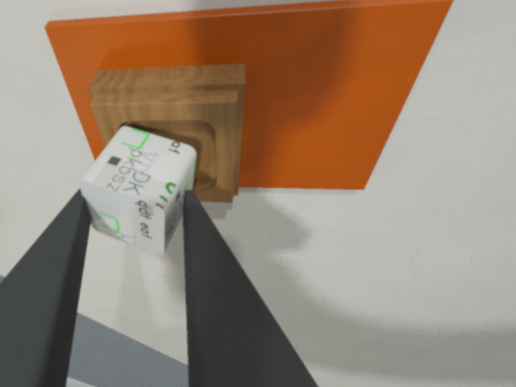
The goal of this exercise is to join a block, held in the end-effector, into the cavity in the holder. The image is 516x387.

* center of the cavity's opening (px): [169, 159]
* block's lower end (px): [157, 165]
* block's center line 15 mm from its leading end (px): [138, 196]
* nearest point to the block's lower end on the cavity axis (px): [167, 167]
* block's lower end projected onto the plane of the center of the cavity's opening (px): [159, 157]
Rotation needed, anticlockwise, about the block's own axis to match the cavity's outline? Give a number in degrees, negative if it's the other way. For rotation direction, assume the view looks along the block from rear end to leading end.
9
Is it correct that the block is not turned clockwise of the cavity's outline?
No
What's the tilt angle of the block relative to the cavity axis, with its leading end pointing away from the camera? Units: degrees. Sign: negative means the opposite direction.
-4
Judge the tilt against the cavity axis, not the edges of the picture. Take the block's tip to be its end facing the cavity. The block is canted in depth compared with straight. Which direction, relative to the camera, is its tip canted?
Toward the camera
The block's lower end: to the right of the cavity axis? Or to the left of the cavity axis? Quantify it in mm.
3.6 mm left
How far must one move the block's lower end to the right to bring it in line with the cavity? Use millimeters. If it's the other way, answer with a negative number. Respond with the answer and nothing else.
3.6
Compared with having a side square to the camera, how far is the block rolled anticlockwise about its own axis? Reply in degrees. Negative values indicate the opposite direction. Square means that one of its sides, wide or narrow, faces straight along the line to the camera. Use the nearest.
22
